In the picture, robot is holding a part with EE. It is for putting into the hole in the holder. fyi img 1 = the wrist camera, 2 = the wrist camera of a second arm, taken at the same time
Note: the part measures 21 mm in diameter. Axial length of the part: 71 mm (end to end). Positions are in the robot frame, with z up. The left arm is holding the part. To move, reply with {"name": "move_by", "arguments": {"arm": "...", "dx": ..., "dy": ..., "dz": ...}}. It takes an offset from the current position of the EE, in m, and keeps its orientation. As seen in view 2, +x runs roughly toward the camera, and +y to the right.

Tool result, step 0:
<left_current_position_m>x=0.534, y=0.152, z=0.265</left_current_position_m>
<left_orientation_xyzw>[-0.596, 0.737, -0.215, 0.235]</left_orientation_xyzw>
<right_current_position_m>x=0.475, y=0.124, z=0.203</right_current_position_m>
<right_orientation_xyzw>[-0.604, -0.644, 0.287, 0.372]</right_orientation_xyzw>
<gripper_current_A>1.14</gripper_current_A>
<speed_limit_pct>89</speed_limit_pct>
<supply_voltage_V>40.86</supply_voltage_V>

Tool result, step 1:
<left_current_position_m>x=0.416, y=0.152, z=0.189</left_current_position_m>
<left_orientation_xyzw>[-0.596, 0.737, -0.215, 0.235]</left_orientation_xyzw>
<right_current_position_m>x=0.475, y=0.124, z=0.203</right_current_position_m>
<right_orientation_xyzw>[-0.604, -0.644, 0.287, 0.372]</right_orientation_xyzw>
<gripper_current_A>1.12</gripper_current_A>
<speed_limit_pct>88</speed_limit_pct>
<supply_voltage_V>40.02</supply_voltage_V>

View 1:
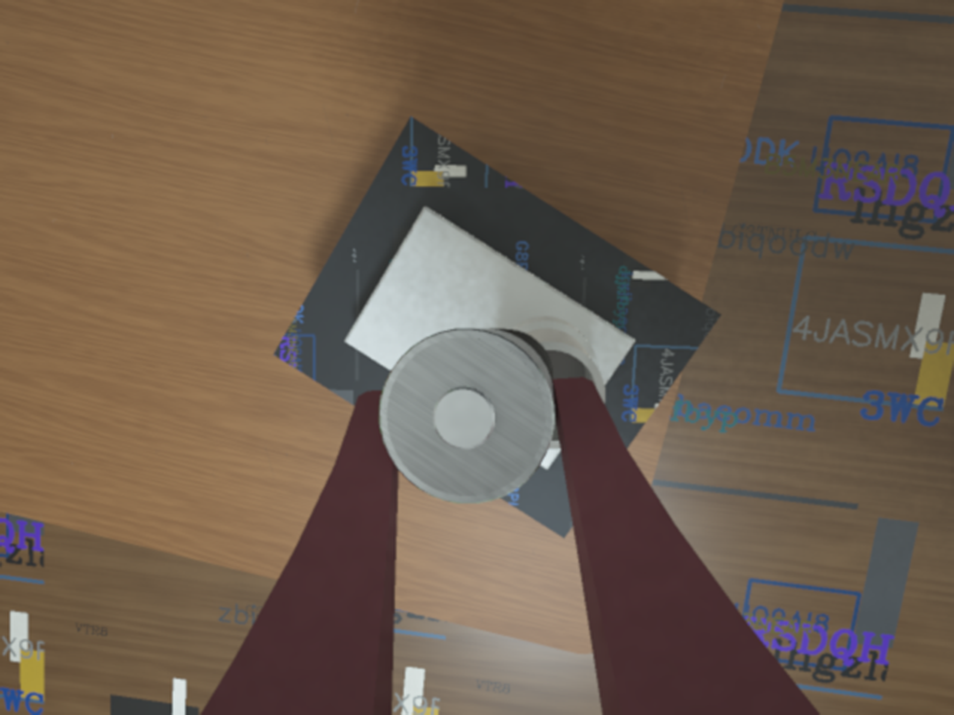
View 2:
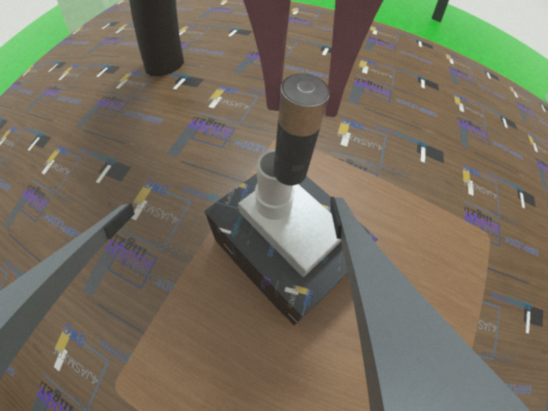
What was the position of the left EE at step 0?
x=0.534, y=0.152, z=0.265
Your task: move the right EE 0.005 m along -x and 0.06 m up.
{"name": "move_by", "arguments": {"arm": "right", "dx": -0.005, "dy": 0.000, "dz": 0.060}}
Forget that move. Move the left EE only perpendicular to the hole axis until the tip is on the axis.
{"name": "move_by", "arguments": {"arm": "left", "dx": -0.007, "dy": -0.008, "dz": 0.000}}
